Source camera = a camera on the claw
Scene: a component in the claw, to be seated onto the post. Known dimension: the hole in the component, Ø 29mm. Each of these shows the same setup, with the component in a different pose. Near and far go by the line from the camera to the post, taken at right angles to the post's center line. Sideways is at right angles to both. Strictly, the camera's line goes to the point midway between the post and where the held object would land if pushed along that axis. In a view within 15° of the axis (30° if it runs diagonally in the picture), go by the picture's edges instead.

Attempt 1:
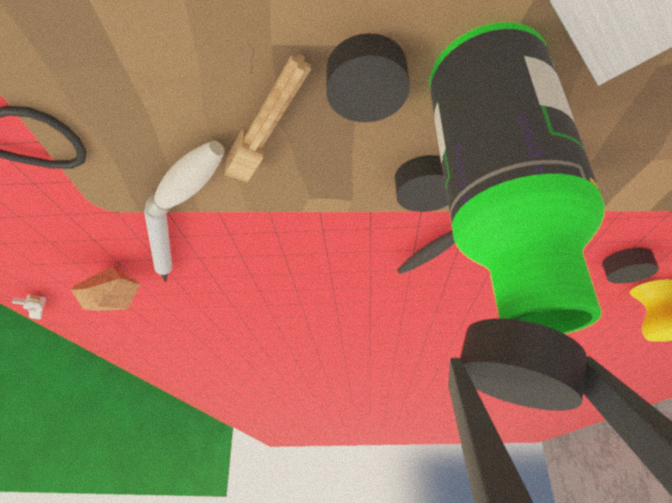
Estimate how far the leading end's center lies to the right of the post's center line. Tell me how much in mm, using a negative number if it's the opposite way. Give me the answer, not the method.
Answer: -8.6
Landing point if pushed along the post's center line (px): [518, 325]
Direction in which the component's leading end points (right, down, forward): [0.35, -0.82, 0.46]

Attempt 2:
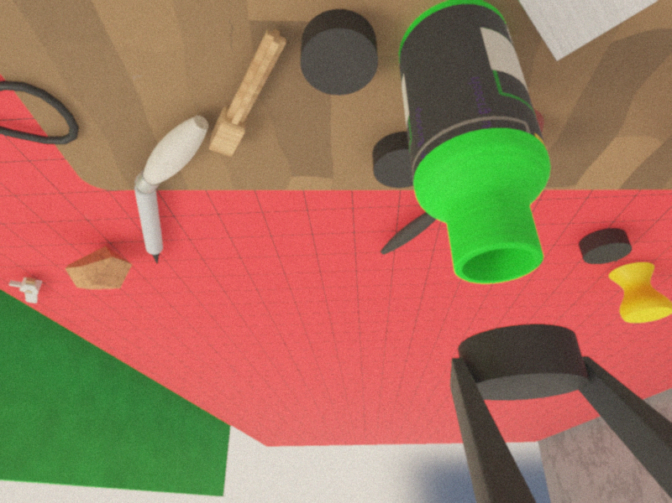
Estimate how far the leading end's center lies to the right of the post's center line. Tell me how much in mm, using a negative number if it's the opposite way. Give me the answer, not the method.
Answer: 0.0
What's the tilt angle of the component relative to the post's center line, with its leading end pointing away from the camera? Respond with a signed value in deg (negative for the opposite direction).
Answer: 0
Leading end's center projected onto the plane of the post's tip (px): [498, 265]
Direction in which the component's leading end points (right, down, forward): [-0.01, -0.87, 0.50]
